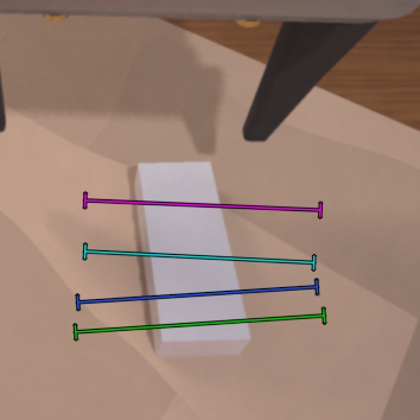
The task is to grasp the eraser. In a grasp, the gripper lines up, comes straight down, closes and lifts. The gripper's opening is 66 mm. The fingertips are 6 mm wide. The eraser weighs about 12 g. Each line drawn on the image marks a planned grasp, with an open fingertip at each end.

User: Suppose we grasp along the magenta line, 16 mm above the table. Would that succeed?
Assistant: No
